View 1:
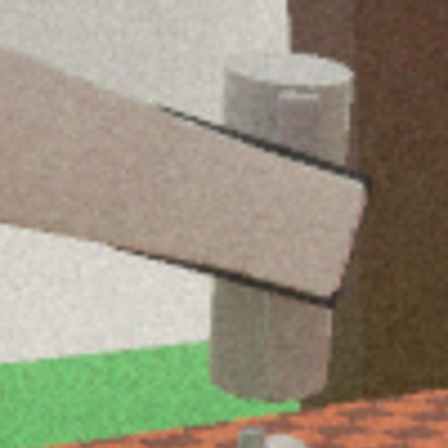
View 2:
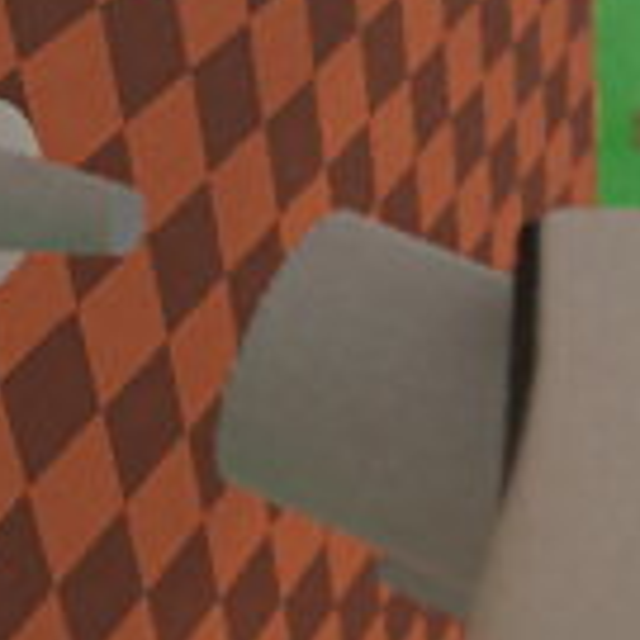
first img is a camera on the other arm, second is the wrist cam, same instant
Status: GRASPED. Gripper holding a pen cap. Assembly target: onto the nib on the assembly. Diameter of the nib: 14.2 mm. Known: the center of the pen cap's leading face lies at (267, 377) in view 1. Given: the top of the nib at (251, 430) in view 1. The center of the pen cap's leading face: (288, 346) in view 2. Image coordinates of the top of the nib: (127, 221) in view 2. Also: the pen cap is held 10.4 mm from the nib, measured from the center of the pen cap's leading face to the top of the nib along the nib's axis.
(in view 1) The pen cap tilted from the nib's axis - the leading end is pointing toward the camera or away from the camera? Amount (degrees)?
Away, 14 deg

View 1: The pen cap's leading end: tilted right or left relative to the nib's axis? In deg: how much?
Left, 5 deg

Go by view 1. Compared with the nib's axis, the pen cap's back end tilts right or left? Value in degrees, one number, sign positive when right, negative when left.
5

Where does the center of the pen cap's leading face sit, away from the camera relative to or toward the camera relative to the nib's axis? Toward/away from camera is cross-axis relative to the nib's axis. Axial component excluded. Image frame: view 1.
Toward

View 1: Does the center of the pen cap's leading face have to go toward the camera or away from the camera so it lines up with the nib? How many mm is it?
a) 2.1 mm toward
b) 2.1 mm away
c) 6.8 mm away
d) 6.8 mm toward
c

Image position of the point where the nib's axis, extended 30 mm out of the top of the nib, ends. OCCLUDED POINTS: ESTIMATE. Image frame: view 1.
(244, 251)

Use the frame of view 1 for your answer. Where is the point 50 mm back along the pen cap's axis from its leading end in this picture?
(288, 75)

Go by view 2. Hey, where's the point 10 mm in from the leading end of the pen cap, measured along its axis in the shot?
(430, 406)

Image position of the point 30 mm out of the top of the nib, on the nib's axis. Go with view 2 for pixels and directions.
(578, 300)

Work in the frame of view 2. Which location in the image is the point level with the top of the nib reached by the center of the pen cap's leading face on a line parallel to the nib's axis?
(146, 318)

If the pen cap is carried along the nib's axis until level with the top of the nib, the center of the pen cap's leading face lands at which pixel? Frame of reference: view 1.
(269, 439)

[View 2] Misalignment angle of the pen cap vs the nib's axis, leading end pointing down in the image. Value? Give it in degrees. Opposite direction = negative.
-12
